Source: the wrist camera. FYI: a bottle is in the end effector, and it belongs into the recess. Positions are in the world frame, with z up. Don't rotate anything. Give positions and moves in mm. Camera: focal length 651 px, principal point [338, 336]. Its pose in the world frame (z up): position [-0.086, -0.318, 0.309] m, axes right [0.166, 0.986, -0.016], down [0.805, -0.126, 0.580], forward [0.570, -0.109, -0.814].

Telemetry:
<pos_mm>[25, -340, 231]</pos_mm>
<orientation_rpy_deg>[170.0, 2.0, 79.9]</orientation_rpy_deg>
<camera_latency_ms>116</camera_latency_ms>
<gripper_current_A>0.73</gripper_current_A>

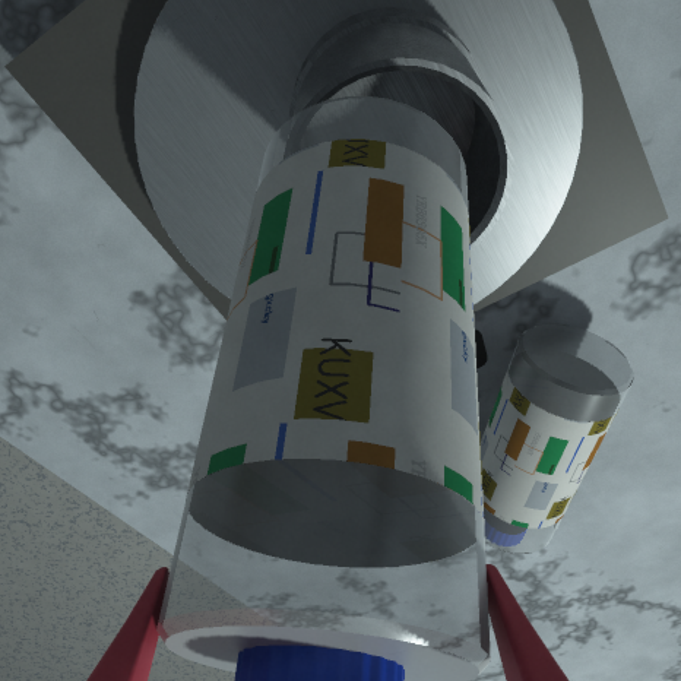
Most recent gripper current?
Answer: 0.73 A
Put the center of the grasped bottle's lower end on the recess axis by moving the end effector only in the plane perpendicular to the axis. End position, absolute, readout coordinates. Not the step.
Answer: [31, -330, 231]
